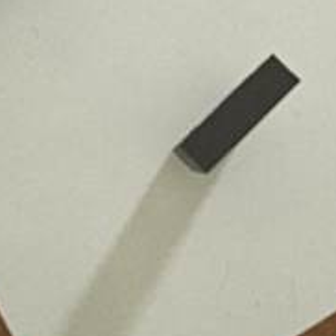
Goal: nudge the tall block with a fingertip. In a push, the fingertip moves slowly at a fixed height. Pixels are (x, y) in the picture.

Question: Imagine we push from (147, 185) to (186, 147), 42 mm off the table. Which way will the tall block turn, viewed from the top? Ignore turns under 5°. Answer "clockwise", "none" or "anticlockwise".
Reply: none
